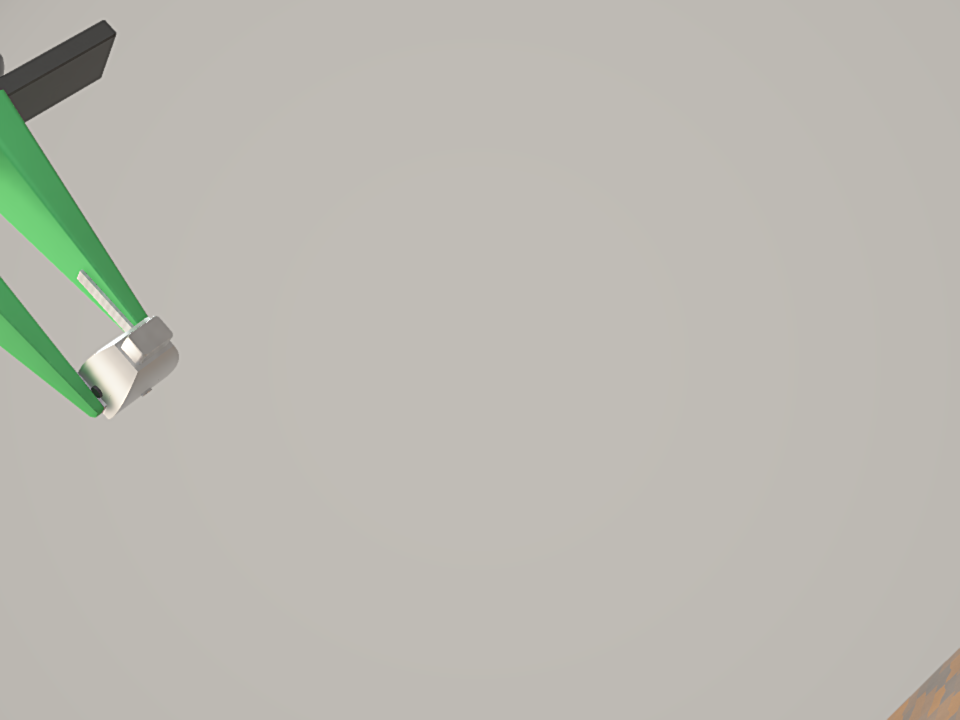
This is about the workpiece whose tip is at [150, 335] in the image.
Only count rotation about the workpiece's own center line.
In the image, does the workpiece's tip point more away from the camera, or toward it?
Toward
